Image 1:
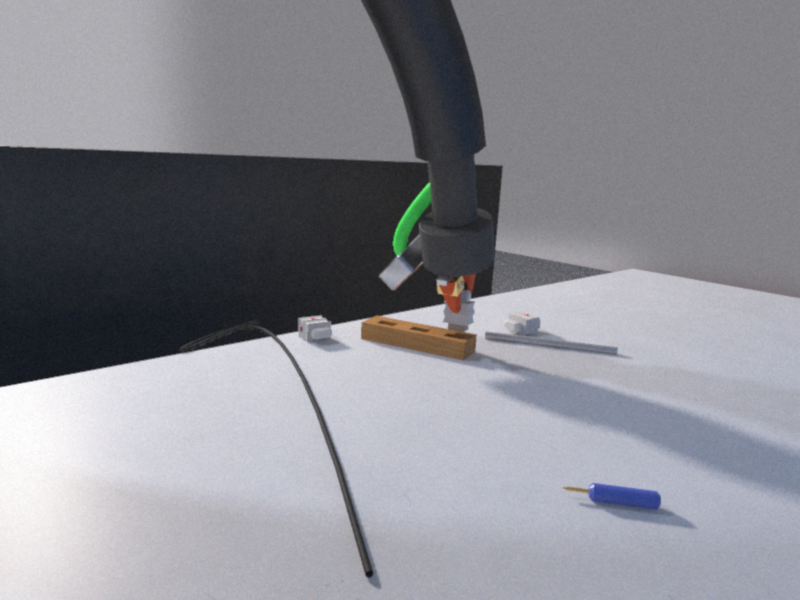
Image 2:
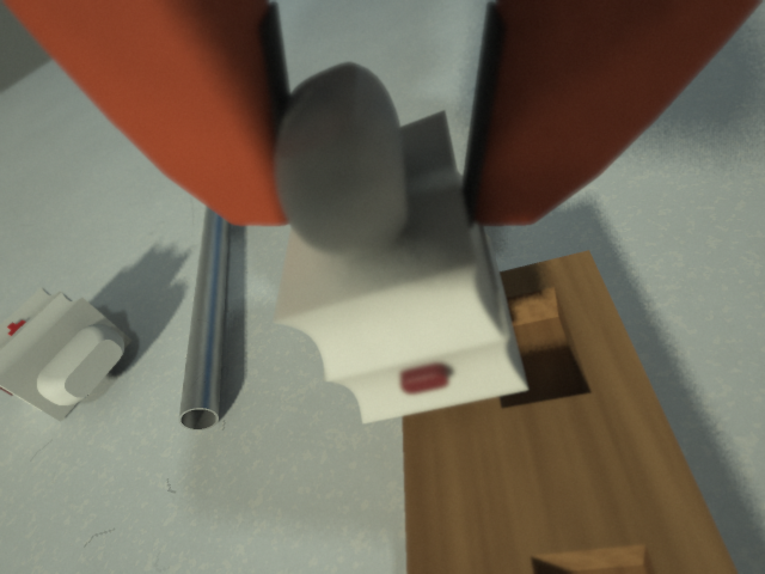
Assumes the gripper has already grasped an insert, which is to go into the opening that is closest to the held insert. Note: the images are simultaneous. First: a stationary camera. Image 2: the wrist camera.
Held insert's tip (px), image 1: (457, 329)
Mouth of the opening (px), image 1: (454, 336)
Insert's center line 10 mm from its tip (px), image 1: (458, 320)
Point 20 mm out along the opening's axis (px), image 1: (455, 317)
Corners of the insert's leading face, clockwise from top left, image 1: (448, 329), (451, 327), (467, 330), (464, 331)
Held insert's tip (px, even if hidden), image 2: (448, 351)
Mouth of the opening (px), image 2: (529, 343)
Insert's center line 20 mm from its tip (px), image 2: (403, 266)
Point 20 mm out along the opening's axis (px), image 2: (509, 252)
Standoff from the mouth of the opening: 3.9 mm
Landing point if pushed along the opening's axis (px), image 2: (454, 365)
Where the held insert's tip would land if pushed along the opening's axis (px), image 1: (457, 333)
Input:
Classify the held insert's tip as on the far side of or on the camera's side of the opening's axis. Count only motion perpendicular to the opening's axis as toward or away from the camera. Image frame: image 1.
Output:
Far side
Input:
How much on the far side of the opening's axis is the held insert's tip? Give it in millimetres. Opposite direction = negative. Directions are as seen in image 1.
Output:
11.9
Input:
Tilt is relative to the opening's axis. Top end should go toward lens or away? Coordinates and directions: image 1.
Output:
toward
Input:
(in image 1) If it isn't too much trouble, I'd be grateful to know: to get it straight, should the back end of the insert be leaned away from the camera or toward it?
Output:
Toward
